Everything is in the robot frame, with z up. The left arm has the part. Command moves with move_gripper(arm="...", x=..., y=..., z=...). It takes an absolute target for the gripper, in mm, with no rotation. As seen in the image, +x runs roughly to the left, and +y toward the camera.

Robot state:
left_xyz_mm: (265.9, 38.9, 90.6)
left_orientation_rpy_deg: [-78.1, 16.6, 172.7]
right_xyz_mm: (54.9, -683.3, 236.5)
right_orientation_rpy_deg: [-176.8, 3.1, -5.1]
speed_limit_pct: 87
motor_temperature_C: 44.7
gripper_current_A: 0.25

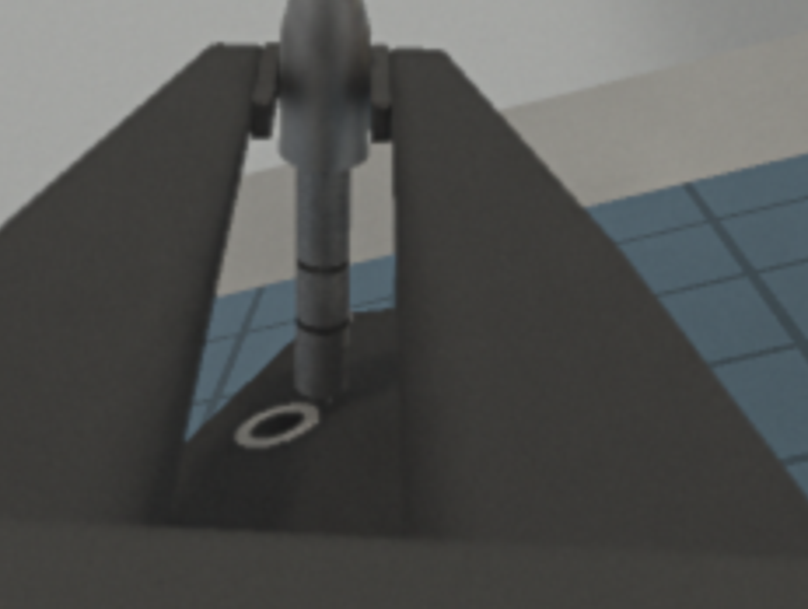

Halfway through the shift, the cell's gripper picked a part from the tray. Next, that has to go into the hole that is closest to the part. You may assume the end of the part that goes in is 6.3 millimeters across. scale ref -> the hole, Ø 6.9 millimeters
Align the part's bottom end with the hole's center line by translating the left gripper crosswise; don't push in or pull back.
move_gripper(arm="left", x=272.0, y=40.0, z=90.6)
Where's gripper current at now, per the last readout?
0.25 A
